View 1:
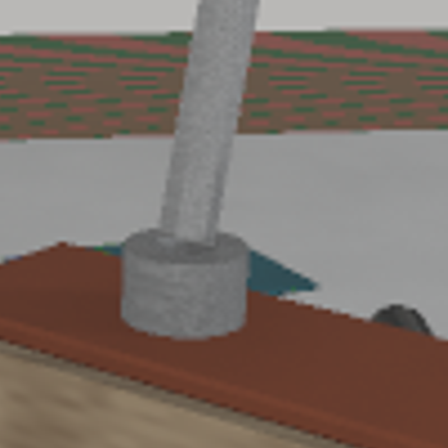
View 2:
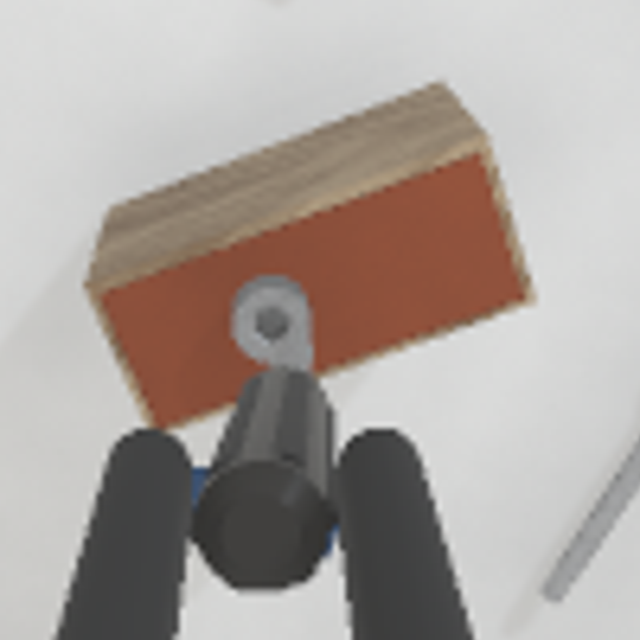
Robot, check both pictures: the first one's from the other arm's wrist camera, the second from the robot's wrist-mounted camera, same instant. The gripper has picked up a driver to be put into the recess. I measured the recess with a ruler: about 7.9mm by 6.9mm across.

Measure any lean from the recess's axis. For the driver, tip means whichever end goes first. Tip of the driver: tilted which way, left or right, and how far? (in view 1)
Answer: 8° to the left
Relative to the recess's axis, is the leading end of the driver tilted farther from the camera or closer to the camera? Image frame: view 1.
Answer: closer
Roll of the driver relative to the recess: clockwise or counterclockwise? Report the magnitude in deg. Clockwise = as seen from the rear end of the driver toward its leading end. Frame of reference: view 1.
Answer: Hard to tell from this view: somewhere between 48° clockwise and 11° clockwise. A closer look or another angle would help.
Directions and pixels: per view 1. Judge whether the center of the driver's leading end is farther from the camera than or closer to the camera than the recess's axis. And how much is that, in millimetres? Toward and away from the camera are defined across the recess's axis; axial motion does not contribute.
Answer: closer, 6 mm
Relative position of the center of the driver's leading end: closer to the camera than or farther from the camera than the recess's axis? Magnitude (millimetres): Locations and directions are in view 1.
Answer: closer, 6 mm
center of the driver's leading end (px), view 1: (185, 238)
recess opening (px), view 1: (186, 245)
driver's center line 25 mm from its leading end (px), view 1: (222, 38)
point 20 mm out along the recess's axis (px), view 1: (193, 92)
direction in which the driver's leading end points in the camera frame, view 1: [-0.17, 0.96, 0.24]
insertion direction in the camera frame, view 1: [-0.02, 0.91, 0.41]
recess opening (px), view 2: (272, 326)
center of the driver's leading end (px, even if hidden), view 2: (295, 346)
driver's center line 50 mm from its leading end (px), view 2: (289, 381)
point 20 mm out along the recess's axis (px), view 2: (275, 358)
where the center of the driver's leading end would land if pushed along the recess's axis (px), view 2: (295, 342)
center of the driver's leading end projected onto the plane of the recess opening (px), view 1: (184, 258)
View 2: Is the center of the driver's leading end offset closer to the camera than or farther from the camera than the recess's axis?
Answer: farther
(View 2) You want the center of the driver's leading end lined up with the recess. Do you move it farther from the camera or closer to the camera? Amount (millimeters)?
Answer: closer, 4 mm
